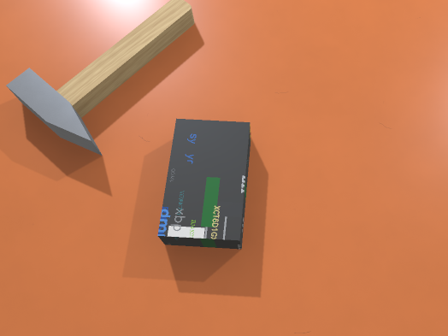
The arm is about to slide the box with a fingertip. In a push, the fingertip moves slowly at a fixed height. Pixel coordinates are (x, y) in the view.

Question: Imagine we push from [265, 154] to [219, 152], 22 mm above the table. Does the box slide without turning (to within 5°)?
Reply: No.
